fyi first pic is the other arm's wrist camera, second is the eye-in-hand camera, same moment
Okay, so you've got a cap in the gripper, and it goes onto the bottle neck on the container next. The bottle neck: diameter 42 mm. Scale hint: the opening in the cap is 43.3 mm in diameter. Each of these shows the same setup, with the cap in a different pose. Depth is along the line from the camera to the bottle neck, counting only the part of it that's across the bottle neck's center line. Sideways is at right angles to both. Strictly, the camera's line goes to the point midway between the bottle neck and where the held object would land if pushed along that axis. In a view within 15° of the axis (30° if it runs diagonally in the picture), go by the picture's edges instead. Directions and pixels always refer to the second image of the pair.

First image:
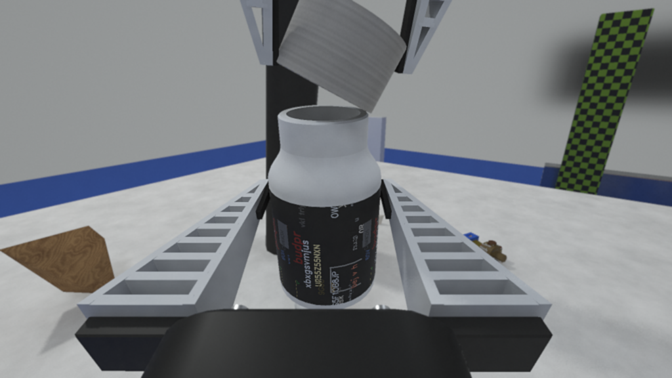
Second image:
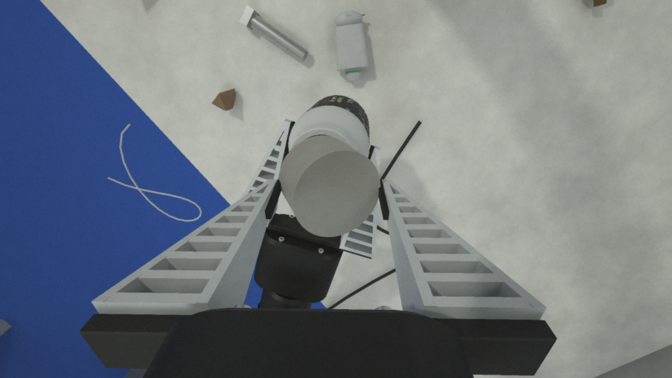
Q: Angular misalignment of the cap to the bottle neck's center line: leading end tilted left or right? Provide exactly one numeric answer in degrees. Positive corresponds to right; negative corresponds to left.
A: -27
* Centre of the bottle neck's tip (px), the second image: (322, 162)
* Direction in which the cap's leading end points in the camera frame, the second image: [-0.39, -0.40, 0.83]

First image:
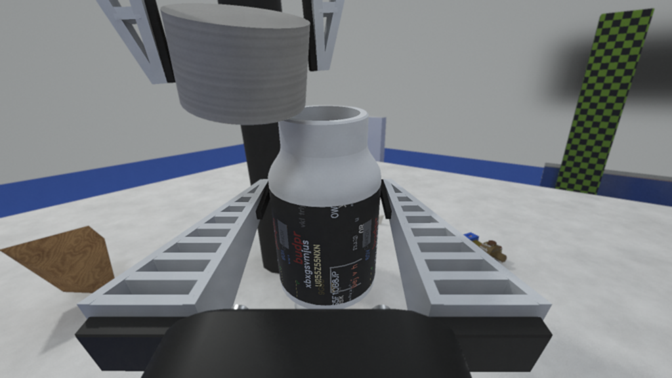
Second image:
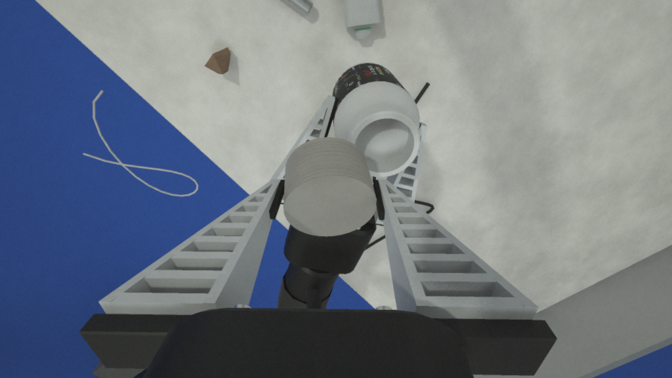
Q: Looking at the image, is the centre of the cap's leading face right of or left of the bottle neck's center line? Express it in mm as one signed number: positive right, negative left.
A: -34.8
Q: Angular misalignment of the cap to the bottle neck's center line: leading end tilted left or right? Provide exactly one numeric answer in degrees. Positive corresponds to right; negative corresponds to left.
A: -1
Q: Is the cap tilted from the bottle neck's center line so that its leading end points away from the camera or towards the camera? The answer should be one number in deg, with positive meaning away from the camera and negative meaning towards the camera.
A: -13
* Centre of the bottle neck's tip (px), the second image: (384, 147)
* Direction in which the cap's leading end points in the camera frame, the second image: [-0.09, -0.72, 0.69]
